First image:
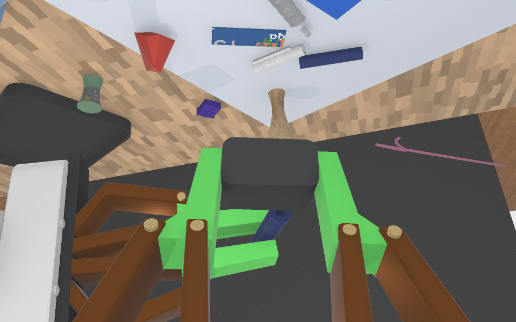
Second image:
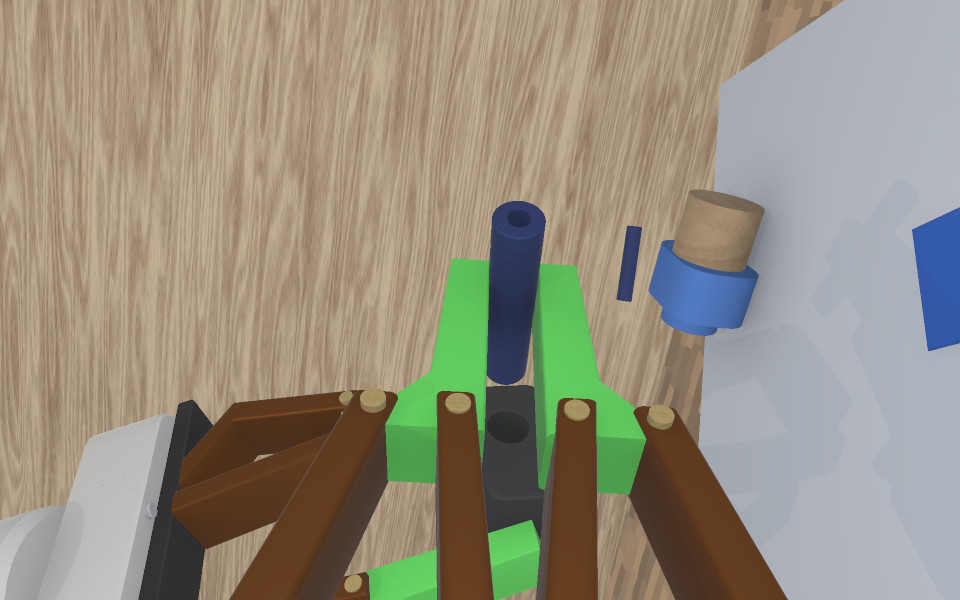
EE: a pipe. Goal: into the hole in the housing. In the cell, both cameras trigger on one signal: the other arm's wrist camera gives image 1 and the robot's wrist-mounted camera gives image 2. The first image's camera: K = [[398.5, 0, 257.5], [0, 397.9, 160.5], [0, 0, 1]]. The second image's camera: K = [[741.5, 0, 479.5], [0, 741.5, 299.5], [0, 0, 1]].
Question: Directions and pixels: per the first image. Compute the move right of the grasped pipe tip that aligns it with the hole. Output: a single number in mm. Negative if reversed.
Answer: -5

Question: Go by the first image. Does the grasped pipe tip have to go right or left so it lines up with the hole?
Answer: left

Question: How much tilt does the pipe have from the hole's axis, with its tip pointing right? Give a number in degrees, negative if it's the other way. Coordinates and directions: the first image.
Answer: 12

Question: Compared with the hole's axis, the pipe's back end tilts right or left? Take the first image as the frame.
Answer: left

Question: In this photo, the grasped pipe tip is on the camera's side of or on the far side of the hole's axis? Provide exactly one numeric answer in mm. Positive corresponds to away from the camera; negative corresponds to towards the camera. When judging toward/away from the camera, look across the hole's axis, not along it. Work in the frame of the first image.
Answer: -1

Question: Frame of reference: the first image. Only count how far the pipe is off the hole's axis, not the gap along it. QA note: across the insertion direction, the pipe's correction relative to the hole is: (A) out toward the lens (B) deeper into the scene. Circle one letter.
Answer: B

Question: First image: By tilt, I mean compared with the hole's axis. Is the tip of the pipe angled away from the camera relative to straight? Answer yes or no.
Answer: yes

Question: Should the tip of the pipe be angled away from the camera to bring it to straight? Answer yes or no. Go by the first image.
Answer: no
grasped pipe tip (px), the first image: [280, 212]
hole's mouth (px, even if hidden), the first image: [273, 192]
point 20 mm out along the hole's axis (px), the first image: [270, 209]
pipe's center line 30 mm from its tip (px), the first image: [263, 238]
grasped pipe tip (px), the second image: [505, 366]
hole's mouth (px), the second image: [508, 426]
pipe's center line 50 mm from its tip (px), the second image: [517, 233]
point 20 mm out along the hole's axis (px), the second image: [518, 372]
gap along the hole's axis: 18 mm
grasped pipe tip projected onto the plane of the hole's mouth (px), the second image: [496, 414]
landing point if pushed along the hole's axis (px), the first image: [283, 197]

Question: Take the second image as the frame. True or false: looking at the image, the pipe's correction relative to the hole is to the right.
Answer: True
